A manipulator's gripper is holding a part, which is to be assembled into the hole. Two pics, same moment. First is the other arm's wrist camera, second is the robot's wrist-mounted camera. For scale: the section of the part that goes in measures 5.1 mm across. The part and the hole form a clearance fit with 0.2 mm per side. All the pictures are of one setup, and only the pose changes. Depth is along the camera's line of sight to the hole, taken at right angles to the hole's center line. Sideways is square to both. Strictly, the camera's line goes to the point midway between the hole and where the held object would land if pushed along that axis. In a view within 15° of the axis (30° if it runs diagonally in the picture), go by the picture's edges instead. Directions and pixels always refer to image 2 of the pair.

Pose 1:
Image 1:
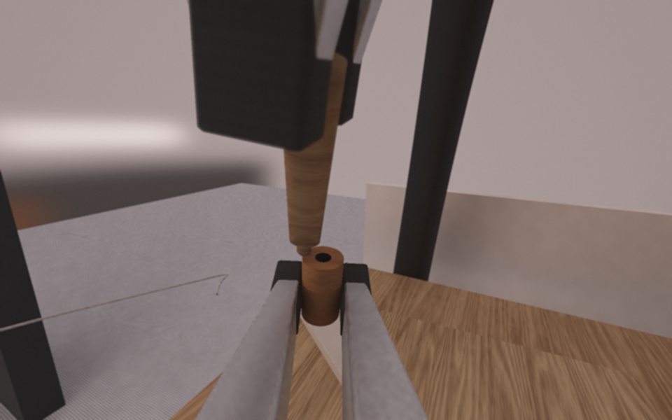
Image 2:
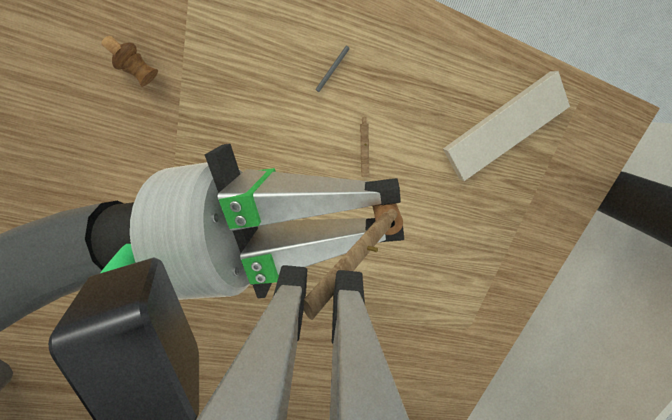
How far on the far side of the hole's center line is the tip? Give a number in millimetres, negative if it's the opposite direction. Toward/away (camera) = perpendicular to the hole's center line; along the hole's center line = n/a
-5.8
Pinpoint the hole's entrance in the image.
[389, 223]
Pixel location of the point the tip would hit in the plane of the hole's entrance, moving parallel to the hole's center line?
[392, 211]

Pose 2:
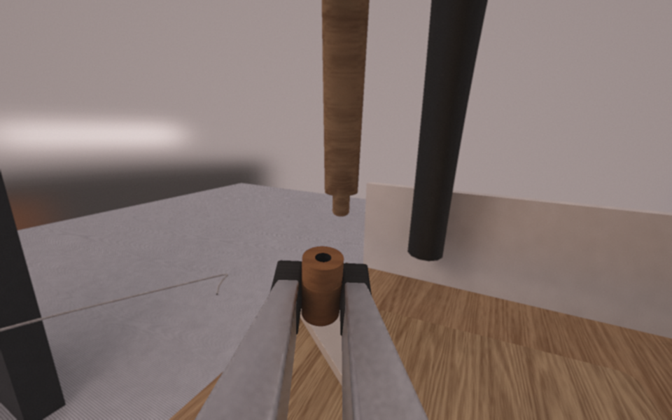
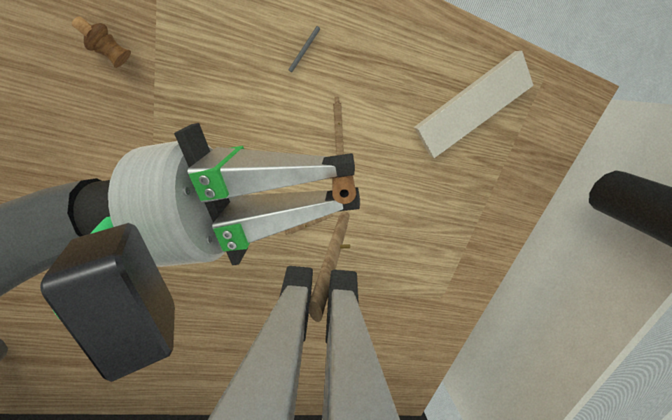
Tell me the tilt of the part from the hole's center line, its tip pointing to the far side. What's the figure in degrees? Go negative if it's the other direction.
2
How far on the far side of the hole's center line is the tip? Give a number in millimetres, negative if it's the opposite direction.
4.6
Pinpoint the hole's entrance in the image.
[344, 193]
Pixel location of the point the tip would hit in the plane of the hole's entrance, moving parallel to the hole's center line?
[343, 200]

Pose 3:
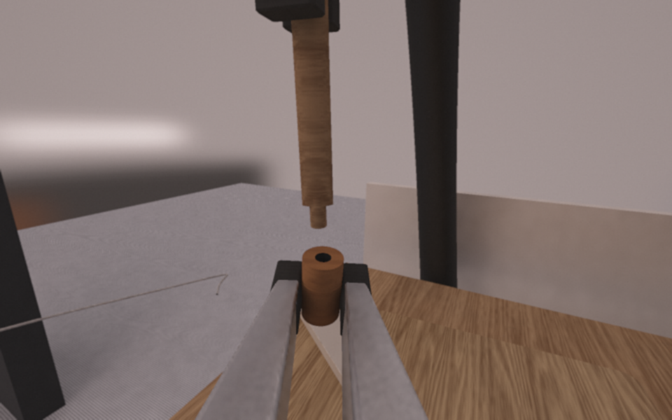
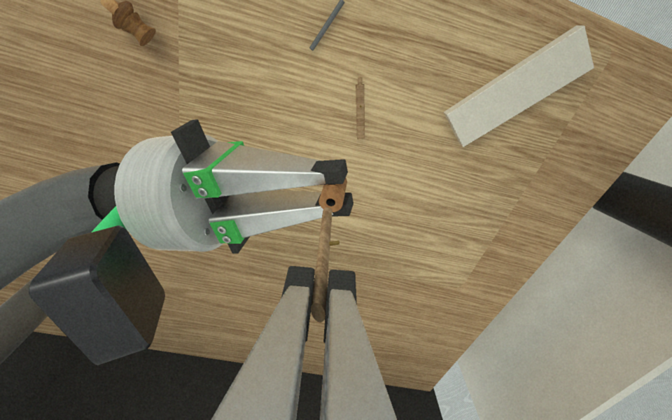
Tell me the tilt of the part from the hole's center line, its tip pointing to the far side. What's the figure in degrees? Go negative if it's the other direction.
7
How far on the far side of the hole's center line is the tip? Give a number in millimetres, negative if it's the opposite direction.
-1.9
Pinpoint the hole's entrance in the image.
[330, 202]
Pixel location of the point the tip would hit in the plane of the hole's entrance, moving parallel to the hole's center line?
[330, 199]

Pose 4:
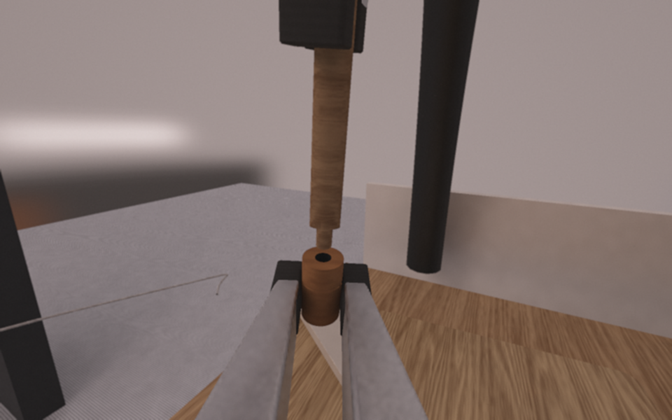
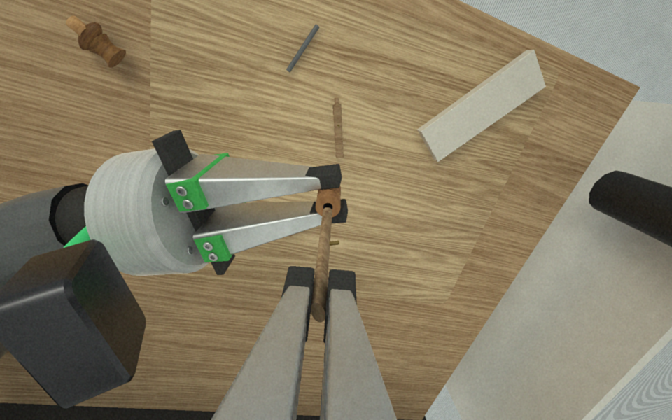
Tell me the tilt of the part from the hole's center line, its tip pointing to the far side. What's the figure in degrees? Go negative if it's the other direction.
0
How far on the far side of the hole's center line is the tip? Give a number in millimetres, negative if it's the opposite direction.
0.0
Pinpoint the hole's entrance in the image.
[327, 207]
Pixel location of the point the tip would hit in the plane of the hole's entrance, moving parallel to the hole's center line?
[327, 207]

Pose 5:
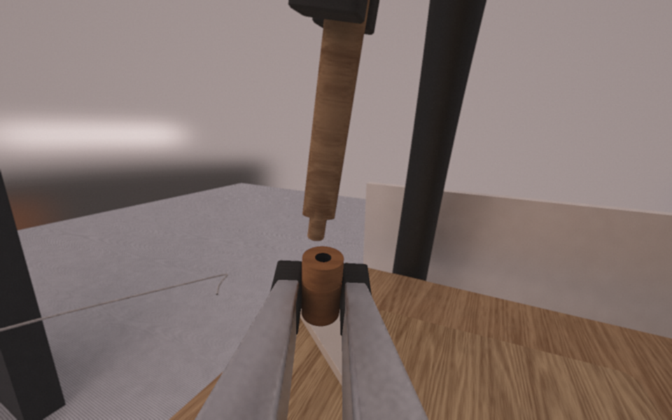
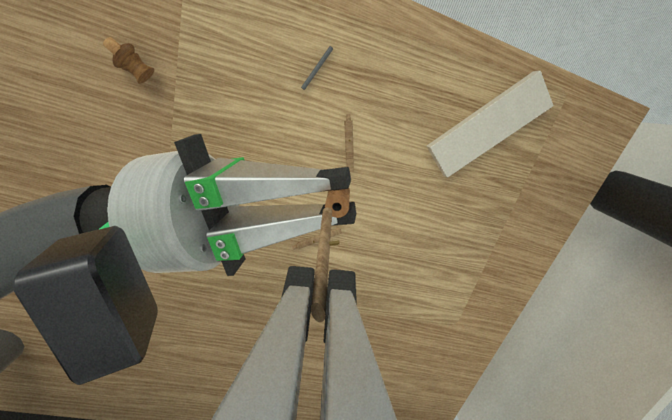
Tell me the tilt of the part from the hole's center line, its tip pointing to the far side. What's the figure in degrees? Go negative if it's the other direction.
-4
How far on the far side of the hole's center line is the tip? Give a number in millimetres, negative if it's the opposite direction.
-1.1
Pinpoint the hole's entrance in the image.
[336, 206]
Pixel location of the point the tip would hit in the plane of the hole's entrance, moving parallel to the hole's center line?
[329, 203]

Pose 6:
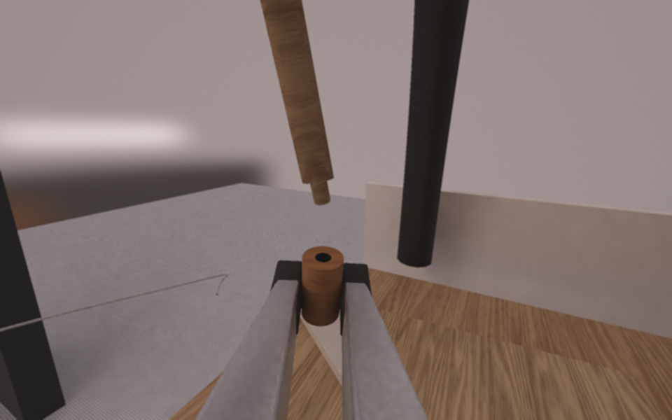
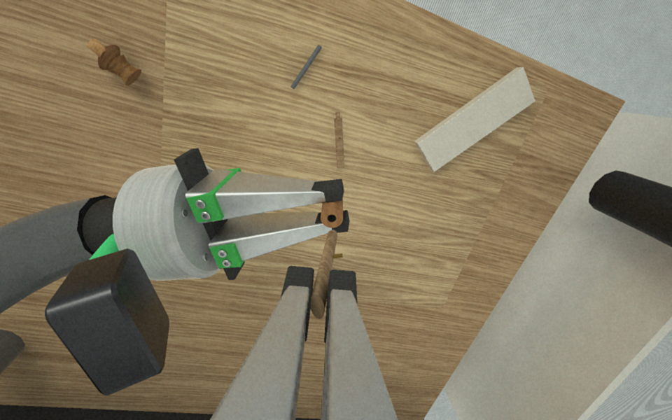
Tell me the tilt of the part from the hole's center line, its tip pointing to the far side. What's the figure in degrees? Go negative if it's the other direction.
13
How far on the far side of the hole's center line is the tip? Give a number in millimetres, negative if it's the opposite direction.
-1.4
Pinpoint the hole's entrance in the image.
[331, 218]
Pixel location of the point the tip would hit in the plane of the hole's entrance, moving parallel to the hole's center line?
[333, 216]
